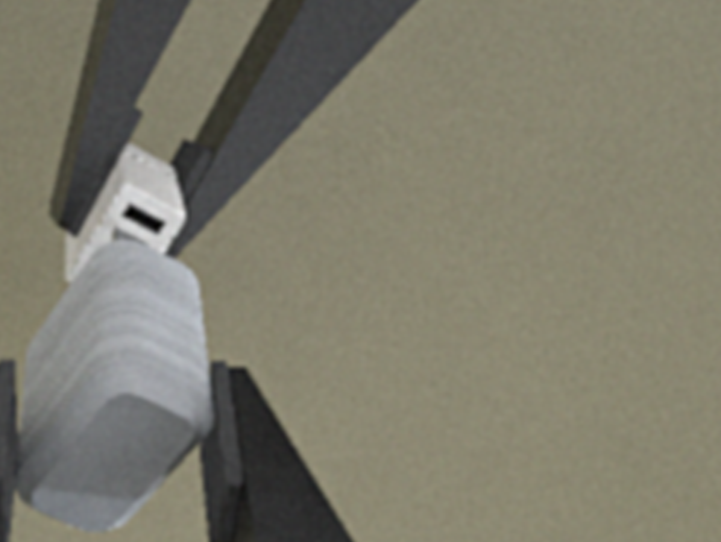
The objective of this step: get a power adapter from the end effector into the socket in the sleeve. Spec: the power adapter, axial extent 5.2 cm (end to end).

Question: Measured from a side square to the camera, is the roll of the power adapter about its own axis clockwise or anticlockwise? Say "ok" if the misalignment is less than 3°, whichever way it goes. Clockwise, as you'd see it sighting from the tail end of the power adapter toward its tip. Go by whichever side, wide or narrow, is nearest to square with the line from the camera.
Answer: clockwise

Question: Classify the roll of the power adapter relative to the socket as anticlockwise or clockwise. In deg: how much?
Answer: 1° clockwise

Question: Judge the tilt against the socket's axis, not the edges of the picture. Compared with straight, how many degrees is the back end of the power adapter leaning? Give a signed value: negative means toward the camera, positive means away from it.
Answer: +6°

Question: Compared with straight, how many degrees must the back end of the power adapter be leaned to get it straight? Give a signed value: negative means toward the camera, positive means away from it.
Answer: -6°

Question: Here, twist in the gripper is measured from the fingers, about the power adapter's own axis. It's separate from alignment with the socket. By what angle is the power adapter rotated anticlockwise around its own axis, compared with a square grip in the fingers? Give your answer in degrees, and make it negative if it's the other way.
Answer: -30

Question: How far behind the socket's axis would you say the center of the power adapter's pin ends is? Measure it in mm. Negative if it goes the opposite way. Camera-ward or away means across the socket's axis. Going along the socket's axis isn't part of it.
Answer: 0

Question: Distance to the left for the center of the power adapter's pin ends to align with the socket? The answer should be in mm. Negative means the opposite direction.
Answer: -3

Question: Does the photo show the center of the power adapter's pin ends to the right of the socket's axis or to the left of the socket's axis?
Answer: left

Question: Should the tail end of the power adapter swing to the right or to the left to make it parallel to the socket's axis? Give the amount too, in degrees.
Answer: 3° right

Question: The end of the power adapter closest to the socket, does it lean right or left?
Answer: It leans right.
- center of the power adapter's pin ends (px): [109, 265]
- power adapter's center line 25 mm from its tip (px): [109, 350]
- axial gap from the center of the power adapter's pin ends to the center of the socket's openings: 4 mm
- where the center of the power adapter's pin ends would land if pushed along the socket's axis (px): [108, 254]
